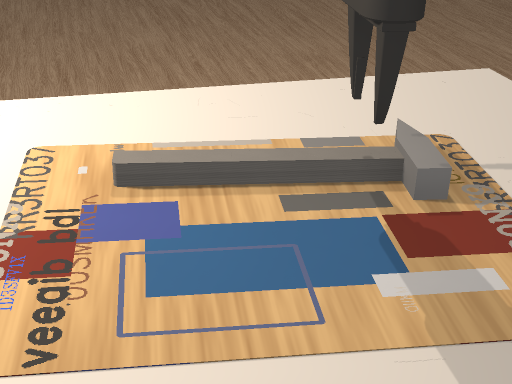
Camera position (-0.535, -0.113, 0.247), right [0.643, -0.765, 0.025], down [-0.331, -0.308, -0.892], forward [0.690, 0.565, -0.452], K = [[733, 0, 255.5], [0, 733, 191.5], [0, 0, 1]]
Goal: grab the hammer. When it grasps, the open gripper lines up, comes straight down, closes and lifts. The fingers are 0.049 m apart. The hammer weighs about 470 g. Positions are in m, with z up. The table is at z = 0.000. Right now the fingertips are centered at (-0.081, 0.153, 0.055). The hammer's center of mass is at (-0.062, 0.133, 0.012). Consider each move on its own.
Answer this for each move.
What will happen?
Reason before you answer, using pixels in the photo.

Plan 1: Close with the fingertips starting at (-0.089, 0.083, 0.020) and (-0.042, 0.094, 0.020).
Open fingertips: (440, 183) and (456, 158)
Their height above the table: 0.020 m
Way in: clear.
The fingers overlap it by 0.006 m from their tips.
They meet a corner or a slope.
That's too steep for friction to hold.
Answer: It slips out as the fingers close.

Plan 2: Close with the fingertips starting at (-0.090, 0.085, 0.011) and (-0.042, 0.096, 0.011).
Open fingertips: (435, 194) and (451, 169)
Their height above the table: 0.011 m
Way in: clear.
The fingers overlap it by 0.015 m from their tips.
They meet a corner or a slope.
That's too steep for friction to hold.
Answer: It slips out as the fingers close.

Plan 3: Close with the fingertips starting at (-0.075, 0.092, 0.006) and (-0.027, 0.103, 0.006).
Open fingertips: (436, 191) and (451, 166)
Their height above the table: 0.006 m
Way in: a finger hits the hammer at (435, 166).
Answer: A finger hits the hammer on the way in.

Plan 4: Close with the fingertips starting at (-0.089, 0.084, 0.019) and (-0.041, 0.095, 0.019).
Open fingertips: (439, 184) and (455, 159)
Their height above the table: 0.019 m
Way in: clear.
The fingers overlap it by 0.007 m from their tips.
They meet a corner or a slope.
That's too steep for friction to hold.
Answer: It slips out as the fingers close.

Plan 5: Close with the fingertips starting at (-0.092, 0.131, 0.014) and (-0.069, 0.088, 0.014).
Open fingertips: (378, 172) and (445, 180)
Their height above the table: 0.014 m
Way in: a finger hits the hammer at (449, 168).
Answer: A finger hits the hammer on the way in.

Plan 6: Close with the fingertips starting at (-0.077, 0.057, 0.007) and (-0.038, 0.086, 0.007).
Open fingertips: (478, 205) and (464, 176)
Their height above the table: 0.007 m
Way in: clear.
Between the pads: nothing. They close 0.014 m to the side of it.
Answer: The fingers miss it, and close on air.

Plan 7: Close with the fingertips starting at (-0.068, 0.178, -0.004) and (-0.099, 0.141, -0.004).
Open fingertips: (342, 166) and (360, 193)
Their height above the table: -0.004 m
Way in: a finger hits the table at (357, 189).
Answer: A finger hits the table on the way in.

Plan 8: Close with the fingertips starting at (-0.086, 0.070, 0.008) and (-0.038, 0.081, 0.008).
Open fingertips: (456, 203) and (471, 177)
Their height above the table: 0.008 m
Way in: clear.
Between the pads: nothing. They close 0.007 m to the side of it.
Answer: The fingers miss it, and close on air.
